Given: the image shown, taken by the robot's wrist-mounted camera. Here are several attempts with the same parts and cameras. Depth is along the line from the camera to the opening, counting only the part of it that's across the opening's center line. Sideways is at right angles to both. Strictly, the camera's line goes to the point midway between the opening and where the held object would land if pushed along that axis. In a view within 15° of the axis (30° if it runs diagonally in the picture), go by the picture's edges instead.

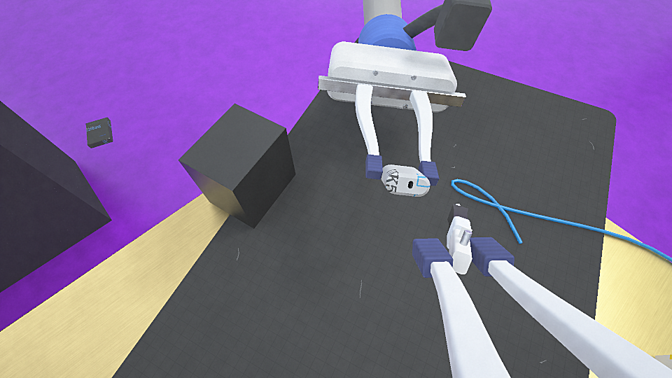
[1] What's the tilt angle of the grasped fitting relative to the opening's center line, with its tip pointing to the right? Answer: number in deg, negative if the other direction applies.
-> 19.1
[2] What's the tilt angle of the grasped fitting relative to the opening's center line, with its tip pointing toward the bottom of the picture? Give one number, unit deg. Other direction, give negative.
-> 0.3
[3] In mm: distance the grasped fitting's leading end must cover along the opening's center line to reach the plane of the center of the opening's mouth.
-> 26.1 mm

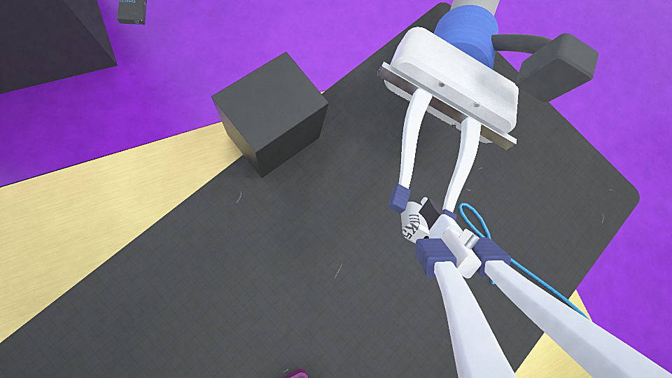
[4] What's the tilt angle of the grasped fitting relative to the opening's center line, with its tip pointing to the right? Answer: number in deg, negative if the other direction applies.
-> -8.3
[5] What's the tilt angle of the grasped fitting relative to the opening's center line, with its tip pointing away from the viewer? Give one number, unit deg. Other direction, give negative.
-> 8.3
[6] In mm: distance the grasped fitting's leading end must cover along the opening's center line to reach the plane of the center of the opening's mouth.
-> 12.4 mm

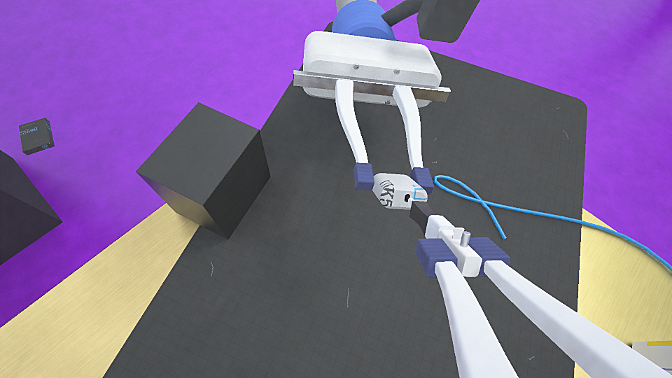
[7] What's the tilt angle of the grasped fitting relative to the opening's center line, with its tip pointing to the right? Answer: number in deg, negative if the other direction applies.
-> 0.1
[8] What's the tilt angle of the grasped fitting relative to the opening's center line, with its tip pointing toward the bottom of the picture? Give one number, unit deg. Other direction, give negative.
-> 0.0
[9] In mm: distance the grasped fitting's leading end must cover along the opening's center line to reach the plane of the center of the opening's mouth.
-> 4.8 mm

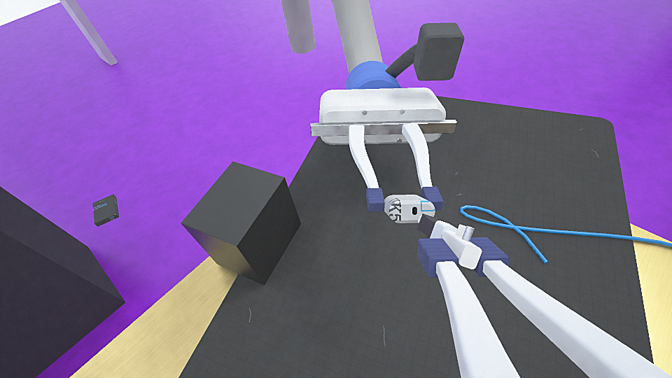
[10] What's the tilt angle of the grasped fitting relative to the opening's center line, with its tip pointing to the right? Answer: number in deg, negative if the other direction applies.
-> -0.2
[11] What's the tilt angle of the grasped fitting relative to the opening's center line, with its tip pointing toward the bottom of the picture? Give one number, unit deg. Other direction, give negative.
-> -0.1
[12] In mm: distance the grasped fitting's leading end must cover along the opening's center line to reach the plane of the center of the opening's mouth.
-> 13.1 mm

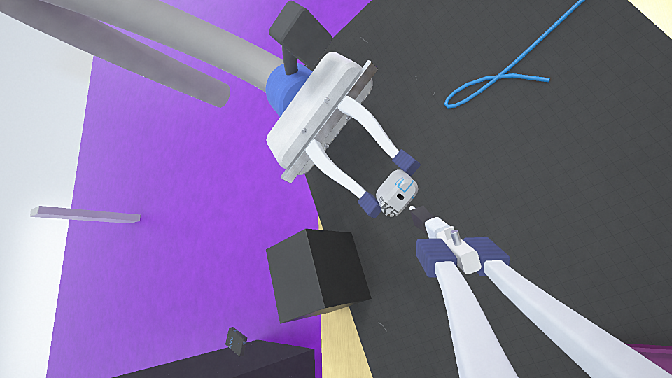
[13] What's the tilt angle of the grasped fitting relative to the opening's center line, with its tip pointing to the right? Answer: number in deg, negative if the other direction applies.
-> -4.4
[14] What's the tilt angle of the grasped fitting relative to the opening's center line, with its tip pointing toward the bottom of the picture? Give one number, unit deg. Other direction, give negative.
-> 2.5
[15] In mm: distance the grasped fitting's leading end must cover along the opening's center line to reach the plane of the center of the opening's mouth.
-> 21.5 mm

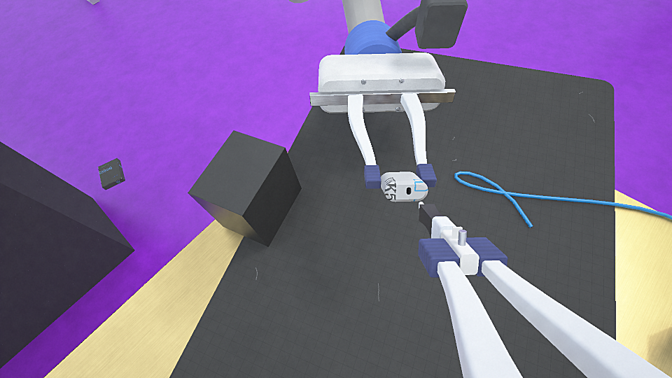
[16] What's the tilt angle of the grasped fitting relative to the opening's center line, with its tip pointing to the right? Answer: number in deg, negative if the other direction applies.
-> 0.0
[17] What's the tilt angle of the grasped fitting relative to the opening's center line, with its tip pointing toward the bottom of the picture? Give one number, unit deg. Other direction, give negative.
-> 0.0
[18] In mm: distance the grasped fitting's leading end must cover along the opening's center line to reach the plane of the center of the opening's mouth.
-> 28.8 mm

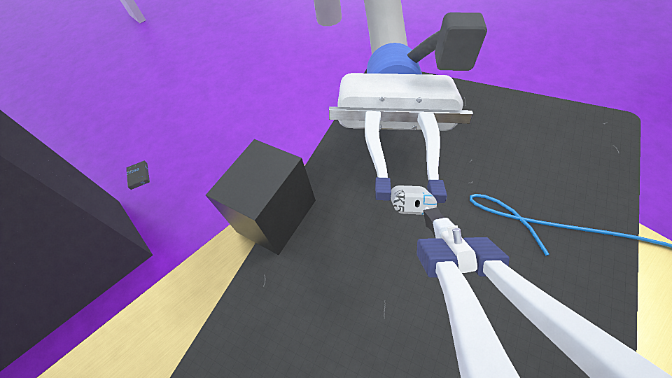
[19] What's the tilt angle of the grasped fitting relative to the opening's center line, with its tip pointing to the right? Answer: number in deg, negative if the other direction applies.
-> -0.3
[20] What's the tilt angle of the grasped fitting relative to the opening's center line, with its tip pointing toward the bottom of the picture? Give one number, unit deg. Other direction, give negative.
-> -0.3
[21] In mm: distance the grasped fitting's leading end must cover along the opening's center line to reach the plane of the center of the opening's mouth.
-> 28.7 mm

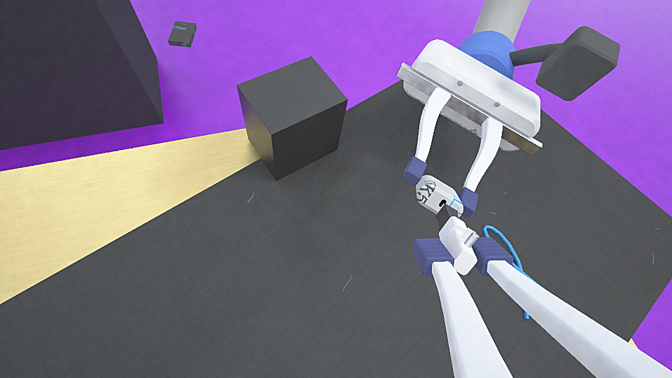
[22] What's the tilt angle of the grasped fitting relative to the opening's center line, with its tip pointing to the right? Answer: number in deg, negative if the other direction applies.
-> 0.0
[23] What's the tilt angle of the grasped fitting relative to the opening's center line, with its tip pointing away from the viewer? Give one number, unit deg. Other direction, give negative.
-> -0.1
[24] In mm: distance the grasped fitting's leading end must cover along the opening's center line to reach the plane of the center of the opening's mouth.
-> 6.5 mm
